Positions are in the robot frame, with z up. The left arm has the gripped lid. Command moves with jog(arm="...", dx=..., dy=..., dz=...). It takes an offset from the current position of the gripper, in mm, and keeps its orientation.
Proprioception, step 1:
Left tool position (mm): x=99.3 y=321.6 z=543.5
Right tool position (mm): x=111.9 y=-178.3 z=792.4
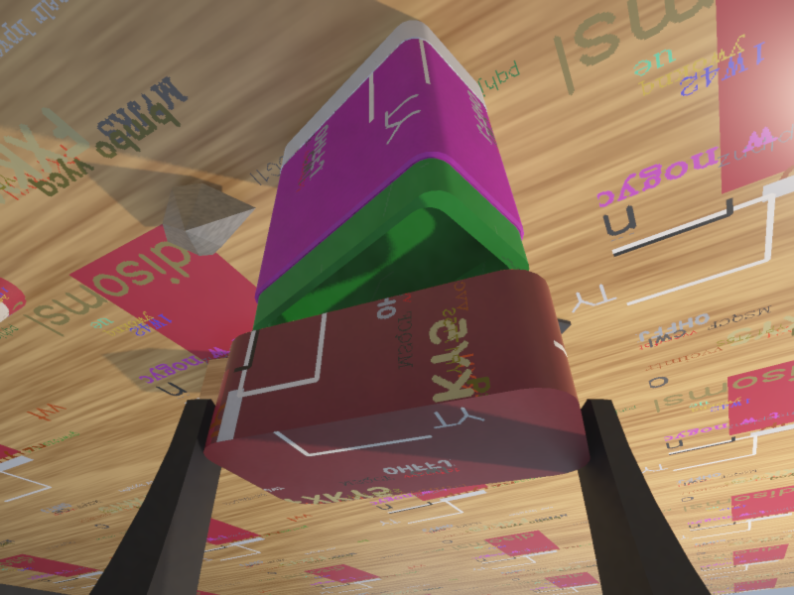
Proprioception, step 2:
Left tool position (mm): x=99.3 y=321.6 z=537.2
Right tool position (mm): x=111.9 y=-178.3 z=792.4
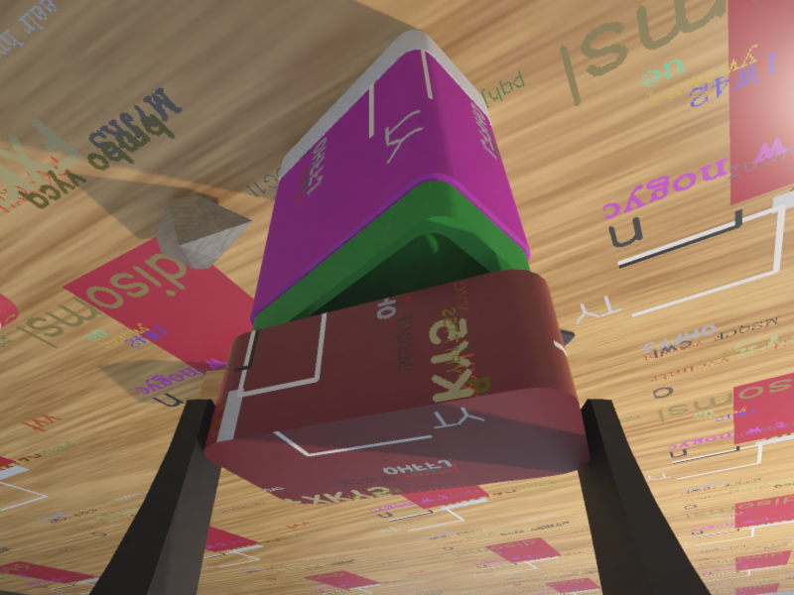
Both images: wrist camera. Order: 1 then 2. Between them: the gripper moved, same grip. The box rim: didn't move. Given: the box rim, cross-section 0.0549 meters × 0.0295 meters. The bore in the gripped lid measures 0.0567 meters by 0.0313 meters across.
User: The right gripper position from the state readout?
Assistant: x=111.9 y=-178.3 z=792.4
